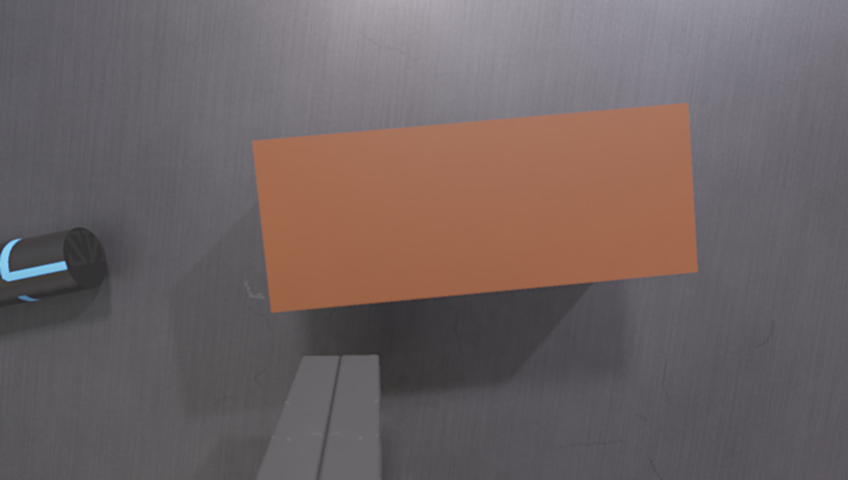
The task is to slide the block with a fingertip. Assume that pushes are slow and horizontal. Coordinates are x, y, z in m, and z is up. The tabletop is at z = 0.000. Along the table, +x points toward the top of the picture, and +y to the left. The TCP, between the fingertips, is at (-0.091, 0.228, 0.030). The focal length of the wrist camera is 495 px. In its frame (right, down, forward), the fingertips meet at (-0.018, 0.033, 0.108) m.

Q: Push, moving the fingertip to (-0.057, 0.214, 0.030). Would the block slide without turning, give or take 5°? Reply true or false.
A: false

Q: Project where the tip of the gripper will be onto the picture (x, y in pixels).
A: (406, 237)

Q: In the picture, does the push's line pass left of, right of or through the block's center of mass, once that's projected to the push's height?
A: Left of it
